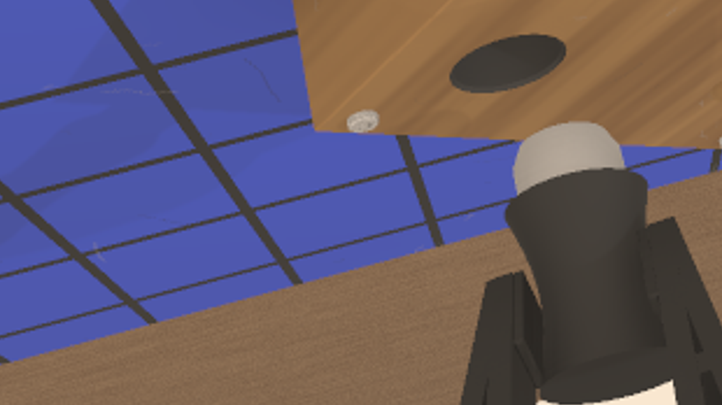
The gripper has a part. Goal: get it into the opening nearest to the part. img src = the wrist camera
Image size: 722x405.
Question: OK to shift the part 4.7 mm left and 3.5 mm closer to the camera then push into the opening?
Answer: Not yet. Tilt the part's rear end 3 deg right and 4 deg farther from the camera, pivoting on its tip. Then make that move, and slide it straight in.
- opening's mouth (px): [508, 64]
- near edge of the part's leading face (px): [558, 124]
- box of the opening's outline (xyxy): [454, 36, 562, 91]
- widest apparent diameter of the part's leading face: 90 px
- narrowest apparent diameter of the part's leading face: 38 px
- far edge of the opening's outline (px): [515, 86]
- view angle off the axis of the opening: 65 deg
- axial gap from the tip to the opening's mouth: 13.2 mm
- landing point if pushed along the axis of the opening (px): [540, 65]
